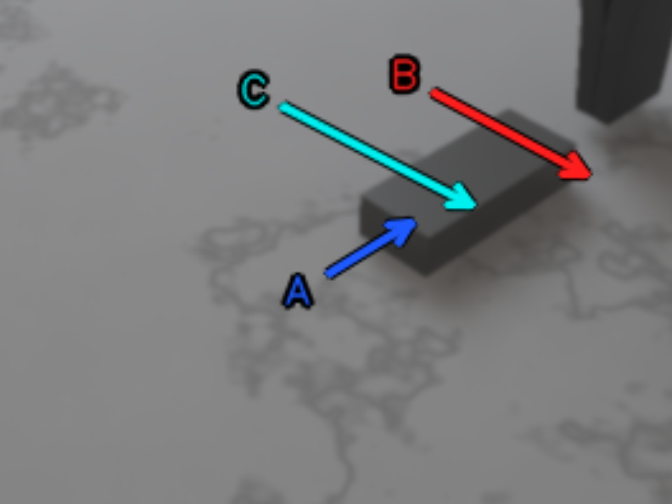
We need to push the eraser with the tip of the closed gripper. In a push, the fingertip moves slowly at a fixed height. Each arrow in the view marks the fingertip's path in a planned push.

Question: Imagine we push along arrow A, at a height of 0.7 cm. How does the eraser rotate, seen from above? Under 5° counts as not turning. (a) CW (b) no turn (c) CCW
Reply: b

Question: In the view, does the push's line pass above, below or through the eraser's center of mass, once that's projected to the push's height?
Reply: Through it

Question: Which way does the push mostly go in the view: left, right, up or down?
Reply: right

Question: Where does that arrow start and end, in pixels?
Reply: From [329, 273] to [410, 223]
